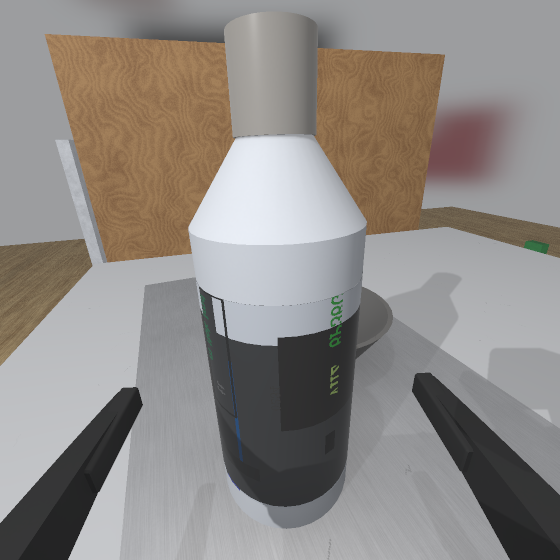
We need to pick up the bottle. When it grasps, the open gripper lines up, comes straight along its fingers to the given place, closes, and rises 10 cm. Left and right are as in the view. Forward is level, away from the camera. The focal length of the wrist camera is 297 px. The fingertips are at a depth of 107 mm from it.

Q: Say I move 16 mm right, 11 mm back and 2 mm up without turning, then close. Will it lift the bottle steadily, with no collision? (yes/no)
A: no

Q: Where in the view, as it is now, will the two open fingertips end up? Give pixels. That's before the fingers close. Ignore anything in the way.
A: (174, 416) and (477, 401)

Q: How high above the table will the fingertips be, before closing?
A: 79 mm

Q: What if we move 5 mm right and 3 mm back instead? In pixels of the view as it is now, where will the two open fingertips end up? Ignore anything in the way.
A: (153, 401) and (431, 387)
